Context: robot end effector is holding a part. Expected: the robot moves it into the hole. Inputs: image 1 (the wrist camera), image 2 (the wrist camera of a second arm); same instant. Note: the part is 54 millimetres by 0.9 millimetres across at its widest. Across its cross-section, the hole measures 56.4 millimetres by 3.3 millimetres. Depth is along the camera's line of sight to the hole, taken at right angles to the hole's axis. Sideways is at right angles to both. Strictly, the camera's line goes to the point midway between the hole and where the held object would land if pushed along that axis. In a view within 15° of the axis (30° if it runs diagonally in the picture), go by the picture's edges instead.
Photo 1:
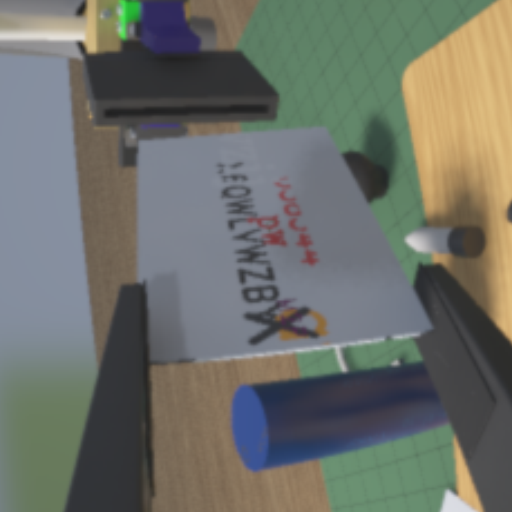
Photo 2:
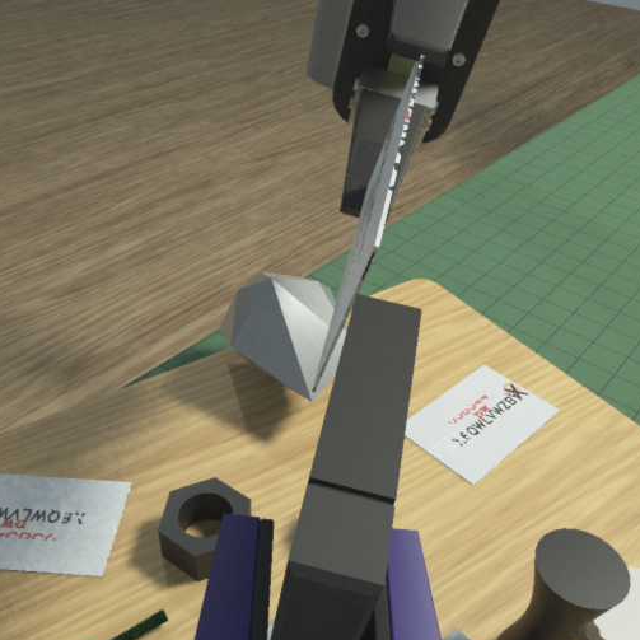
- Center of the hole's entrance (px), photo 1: (189, 110)
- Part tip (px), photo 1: (233, 134)
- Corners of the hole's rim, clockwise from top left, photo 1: (104, 108), (269, 104), (268, 113), (104, 117)
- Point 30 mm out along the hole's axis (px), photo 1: (211, 152)
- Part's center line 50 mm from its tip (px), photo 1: (260, 235)
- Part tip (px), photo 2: (340, 330)
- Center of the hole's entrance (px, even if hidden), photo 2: (352, 432)
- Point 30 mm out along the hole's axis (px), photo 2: (374, 328)
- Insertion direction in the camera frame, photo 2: [-0.21, 0.67, -0.71]
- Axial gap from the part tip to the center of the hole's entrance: 33 mm
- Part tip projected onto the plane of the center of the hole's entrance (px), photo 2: (310, 439)
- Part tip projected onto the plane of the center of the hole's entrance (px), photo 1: (205, 90)

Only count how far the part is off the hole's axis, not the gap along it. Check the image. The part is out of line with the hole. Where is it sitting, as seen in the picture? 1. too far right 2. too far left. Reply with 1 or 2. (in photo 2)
2

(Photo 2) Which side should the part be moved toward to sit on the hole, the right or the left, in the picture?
right

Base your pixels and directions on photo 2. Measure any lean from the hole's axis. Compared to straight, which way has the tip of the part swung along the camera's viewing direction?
Away from the camera

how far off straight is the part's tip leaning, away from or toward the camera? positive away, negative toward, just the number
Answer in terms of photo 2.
+9°

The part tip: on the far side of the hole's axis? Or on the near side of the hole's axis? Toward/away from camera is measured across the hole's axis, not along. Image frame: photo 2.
Far side

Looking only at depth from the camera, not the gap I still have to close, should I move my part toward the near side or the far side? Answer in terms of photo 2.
Toward the near side.

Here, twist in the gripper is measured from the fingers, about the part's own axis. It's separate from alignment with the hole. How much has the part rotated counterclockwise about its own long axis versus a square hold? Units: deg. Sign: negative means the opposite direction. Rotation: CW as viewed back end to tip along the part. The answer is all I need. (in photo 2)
3

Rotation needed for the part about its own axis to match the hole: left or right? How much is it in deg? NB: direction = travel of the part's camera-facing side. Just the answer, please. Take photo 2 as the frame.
Left, 7°
